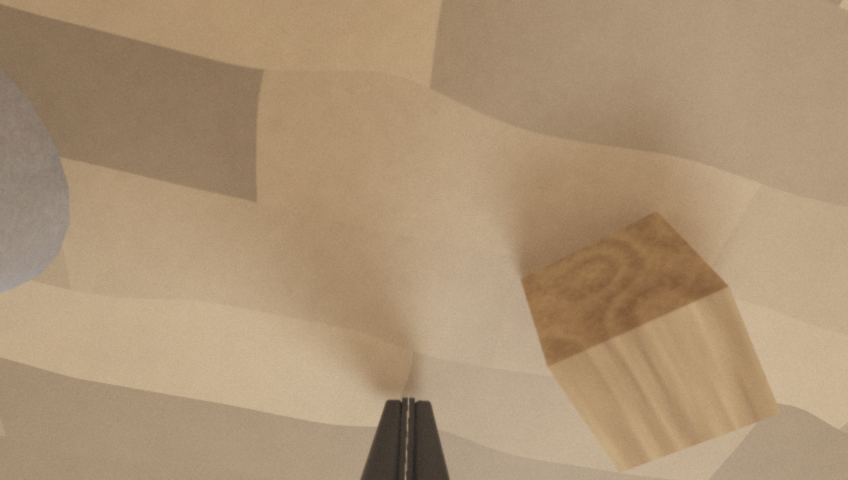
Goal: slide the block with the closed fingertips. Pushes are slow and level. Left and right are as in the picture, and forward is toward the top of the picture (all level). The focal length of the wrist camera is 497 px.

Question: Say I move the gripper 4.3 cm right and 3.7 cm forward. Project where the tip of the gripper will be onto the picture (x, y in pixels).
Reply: (592, 304)

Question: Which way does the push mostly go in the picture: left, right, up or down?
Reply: right

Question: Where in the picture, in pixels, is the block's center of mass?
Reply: (638, 340)

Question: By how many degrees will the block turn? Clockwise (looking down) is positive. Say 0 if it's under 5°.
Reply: 36
